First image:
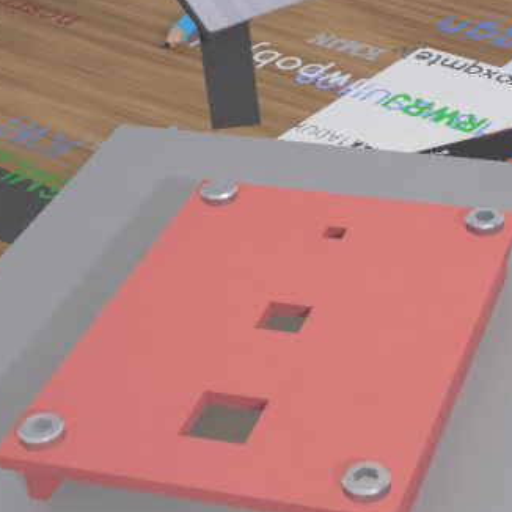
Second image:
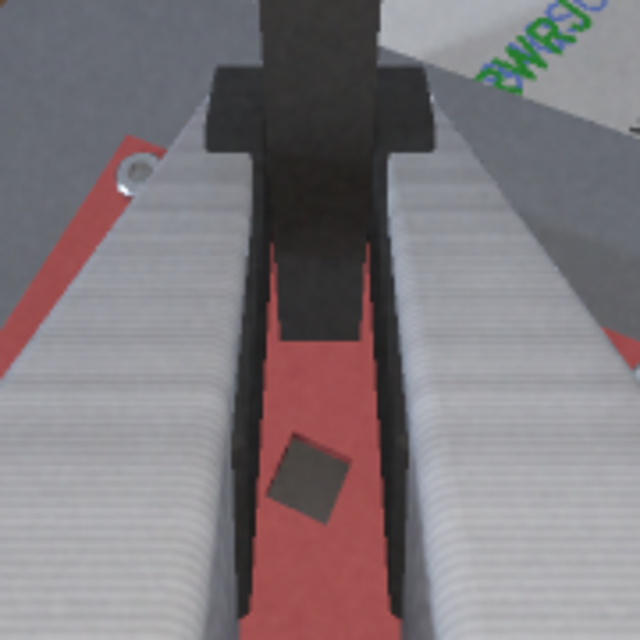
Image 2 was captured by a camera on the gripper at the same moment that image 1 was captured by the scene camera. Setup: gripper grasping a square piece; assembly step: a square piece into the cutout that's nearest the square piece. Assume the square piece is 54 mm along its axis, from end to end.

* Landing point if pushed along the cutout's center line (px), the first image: [261, 315]

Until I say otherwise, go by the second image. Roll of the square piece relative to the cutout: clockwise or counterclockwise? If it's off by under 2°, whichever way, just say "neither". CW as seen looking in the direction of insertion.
Counterclockwise

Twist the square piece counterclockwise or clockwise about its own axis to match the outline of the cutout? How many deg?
Clockwise, 24°
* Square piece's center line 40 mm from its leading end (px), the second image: [319, 46]
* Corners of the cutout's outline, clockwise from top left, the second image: [292, 430], [353, 458], [326, 525], [264, 495]
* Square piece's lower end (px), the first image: [235, 116]

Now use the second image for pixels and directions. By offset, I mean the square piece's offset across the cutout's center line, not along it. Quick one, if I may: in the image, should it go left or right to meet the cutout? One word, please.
left

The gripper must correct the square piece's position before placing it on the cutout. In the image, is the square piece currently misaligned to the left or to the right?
To the right

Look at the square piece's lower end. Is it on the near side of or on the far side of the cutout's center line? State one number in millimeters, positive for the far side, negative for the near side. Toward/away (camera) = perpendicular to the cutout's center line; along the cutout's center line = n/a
3.6

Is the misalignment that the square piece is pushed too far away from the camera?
Yes
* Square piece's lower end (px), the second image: [319, 303]
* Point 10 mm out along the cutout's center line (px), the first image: [277, 266]
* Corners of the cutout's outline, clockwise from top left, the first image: [270, 301], [313, 306], [297, 333], [253, 327]
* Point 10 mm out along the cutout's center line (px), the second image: [308, 446]

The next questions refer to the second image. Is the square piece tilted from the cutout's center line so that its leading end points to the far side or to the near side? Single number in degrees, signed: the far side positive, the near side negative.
0
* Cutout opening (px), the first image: [283, 317]
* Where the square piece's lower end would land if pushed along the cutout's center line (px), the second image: [319, 443]
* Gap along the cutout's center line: 37.2 mm
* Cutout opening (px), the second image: [309, 477]
